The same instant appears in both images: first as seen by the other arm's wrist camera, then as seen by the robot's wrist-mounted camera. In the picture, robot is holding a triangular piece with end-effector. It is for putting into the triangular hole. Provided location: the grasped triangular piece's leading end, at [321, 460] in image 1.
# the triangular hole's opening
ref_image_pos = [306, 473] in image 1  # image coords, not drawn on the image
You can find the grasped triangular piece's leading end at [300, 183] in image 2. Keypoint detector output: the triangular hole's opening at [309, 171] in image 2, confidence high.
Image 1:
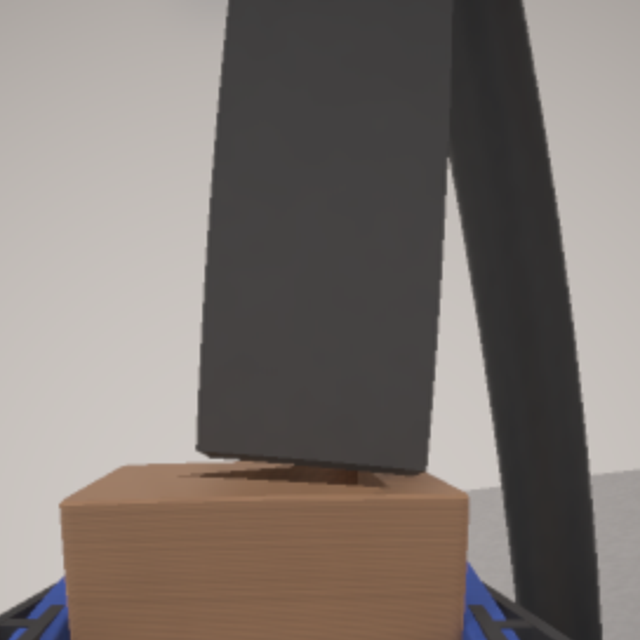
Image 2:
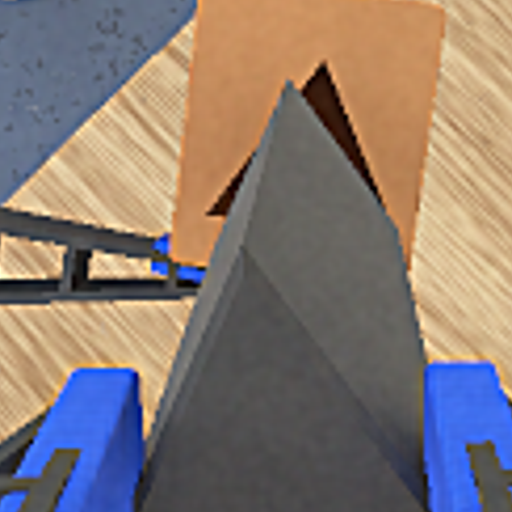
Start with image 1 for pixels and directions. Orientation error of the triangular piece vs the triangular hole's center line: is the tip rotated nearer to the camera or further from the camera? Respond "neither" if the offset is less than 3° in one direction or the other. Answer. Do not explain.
neither

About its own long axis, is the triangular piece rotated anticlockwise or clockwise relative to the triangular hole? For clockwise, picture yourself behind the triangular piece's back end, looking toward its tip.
Anticlockwise

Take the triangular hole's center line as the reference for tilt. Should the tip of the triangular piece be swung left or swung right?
It should be swung right.

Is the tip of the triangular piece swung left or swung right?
It's swung left.
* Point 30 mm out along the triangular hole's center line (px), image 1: [306, 297]
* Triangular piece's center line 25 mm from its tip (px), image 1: [330, 312]
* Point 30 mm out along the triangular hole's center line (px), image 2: [310, 192]
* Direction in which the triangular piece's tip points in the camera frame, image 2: [0.01, -0.34, 0.94]
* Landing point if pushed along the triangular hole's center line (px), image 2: [300, 181]
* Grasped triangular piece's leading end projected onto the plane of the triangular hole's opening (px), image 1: [321, 474]

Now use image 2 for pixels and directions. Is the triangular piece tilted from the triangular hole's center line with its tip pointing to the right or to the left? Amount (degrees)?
1° right
